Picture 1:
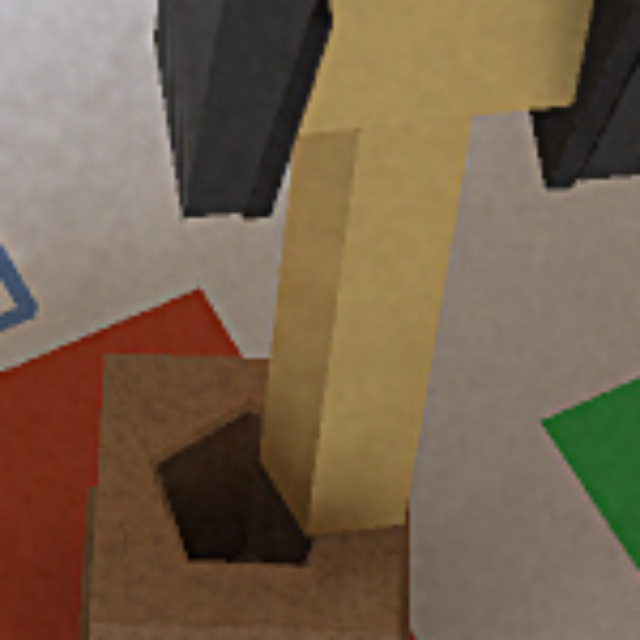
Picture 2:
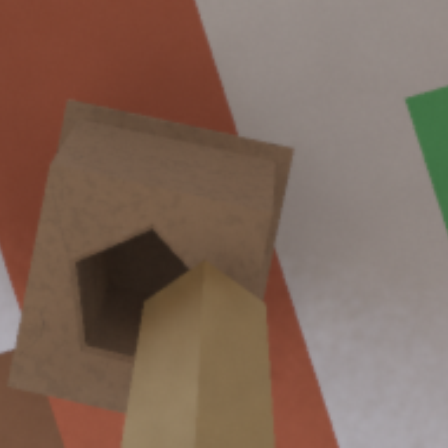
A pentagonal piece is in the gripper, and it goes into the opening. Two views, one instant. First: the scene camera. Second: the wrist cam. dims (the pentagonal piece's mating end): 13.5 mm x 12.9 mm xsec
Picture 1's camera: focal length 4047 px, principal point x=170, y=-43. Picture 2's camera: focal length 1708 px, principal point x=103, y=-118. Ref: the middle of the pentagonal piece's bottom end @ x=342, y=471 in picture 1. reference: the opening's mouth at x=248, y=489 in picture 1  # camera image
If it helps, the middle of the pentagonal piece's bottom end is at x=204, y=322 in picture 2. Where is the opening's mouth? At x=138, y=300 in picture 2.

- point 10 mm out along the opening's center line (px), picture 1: x=250, y=427
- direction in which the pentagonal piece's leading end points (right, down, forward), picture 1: [-0.04, 0.62, 0.78]
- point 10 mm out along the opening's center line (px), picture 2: x=129, y=328
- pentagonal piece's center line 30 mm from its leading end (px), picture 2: x=200, y=425
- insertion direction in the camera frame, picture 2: [0.11, -0.06, 0.99]
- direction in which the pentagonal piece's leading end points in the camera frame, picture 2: [0.07, -0.07, 0.99]
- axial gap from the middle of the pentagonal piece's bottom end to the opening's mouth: 3.0 mm
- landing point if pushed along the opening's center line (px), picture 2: x=206, y=313
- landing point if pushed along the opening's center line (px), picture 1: x=340, y=490
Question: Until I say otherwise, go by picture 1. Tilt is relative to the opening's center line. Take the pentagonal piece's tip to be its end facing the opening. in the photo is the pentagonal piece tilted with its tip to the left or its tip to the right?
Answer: left
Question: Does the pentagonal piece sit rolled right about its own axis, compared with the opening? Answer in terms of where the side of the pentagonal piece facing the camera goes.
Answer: yes
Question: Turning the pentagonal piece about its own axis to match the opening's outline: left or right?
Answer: left
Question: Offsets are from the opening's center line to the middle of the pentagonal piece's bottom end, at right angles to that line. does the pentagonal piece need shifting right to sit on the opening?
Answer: no
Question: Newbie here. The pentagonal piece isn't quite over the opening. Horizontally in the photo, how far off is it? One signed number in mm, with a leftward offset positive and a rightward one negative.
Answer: -7.9 mm
